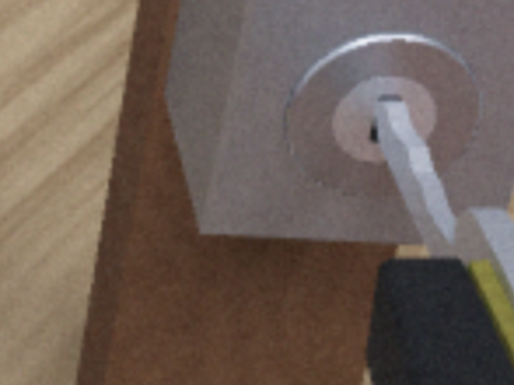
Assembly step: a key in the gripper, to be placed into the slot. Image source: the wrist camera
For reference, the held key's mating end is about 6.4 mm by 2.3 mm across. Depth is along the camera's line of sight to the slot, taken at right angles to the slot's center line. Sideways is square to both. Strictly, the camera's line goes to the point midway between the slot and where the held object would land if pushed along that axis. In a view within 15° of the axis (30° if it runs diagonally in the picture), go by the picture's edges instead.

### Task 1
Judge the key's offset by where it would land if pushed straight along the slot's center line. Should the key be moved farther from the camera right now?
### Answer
Yes
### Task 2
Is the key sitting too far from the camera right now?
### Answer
No
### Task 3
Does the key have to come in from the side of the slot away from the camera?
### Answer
No
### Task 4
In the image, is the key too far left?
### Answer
No
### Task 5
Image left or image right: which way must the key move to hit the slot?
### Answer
Image left
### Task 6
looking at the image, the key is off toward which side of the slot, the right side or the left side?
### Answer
the right side
